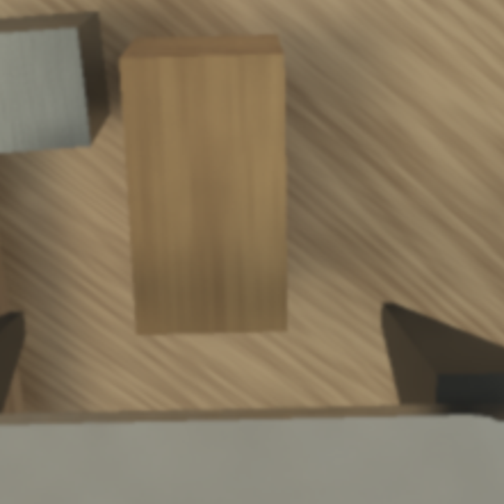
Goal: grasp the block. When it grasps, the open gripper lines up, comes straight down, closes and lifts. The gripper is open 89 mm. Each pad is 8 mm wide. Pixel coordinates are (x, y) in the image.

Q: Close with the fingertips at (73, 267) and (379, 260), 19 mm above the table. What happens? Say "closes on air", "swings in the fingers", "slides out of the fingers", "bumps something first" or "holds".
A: holds
